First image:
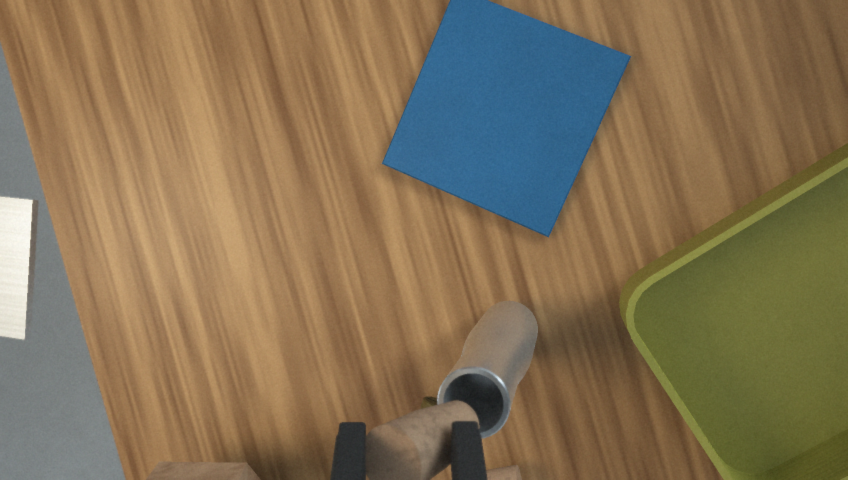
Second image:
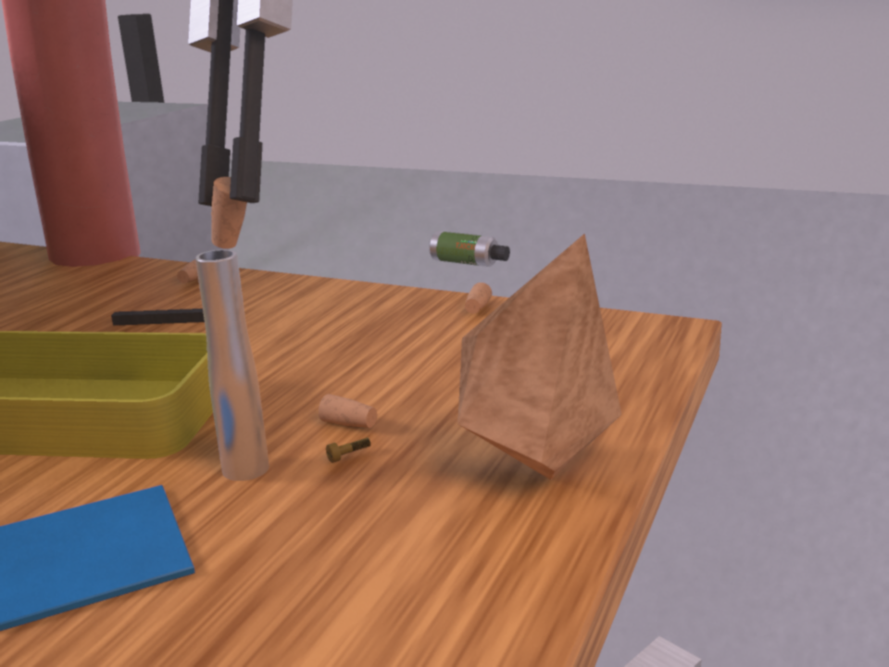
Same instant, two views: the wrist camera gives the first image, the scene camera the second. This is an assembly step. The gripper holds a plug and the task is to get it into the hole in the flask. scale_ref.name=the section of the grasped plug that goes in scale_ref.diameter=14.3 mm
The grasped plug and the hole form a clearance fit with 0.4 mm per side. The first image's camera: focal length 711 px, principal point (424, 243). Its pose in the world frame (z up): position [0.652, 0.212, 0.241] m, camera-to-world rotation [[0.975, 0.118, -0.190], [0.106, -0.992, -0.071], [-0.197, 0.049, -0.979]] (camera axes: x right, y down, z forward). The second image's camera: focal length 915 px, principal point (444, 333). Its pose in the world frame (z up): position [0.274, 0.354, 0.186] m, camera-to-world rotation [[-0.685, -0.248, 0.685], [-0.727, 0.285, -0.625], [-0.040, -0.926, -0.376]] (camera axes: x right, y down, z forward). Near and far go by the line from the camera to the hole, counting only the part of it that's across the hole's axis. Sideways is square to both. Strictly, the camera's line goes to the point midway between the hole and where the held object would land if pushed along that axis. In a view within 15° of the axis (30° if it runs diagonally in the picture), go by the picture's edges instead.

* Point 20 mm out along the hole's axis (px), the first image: (461, 427)
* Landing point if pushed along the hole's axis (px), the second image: (225, 254)
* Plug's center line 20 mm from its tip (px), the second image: (229, 203)
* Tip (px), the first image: (459, 422)
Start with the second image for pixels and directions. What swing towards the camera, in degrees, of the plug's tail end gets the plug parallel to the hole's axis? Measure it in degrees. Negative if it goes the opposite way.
-17
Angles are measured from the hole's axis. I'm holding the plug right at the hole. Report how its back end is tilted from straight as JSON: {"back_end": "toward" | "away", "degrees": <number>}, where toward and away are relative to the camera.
{"back_end": "toward", "degrees": 17}
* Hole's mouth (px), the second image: (216, 255)
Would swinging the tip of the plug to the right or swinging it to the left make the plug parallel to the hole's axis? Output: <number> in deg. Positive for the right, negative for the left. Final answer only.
13
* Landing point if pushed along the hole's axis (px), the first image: (462, 416)
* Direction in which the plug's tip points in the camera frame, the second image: [-0.25, 0.79, 0.56]
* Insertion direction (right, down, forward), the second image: [0.04, 0.93, 0.38]
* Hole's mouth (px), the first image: (473, 403)
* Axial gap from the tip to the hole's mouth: 5.6 mm
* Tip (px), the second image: (224, 242)
